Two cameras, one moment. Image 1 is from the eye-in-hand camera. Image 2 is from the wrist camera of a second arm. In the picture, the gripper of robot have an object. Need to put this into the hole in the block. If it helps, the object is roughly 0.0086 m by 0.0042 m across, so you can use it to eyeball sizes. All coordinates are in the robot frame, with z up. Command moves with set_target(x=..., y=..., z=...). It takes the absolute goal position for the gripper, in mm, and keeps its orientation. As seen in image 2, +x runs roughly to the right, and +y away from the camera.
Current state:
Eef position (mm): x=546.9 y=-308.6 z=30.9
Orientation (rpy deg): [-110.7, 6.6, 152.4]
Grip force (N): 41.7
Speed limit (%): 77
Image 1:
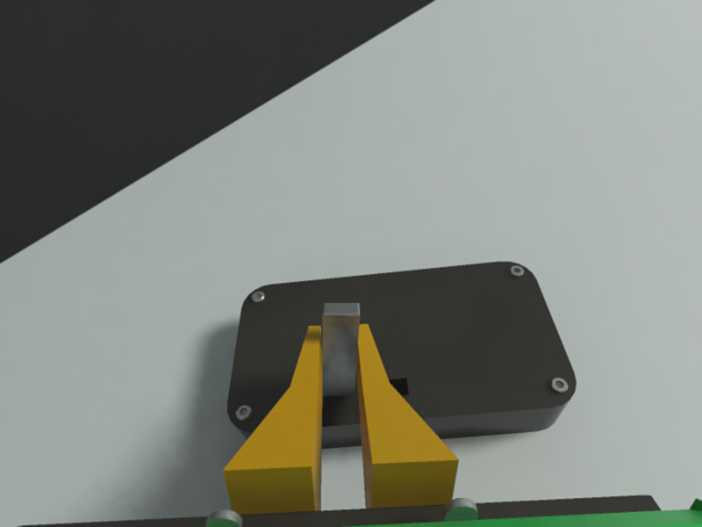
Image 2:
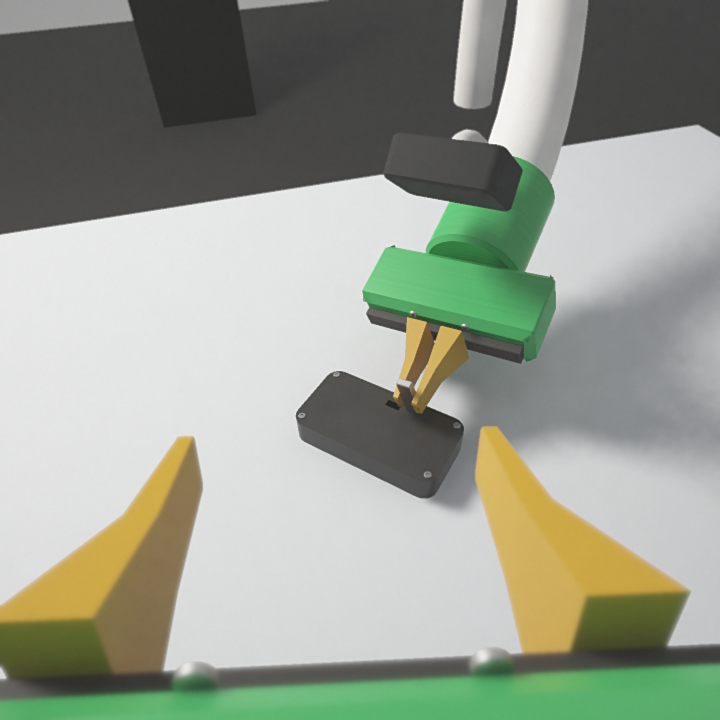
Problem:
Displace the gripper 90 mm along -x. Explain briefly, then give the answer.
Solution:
Now at x=546.9 y=-308.6 z=30.9
Move by x=-90.0 y=0.0 z=0.0
x: 546.9 - 90.0 = 456.9
y: -308.6 + 0.0 = -308.6
z: 30.9 + 0.0 = 30.9
=> set_target(x=456.9, y=-308.6, z=30.9)

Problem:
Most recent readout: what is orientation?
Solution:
[-110.7, 6.6, 152.4]
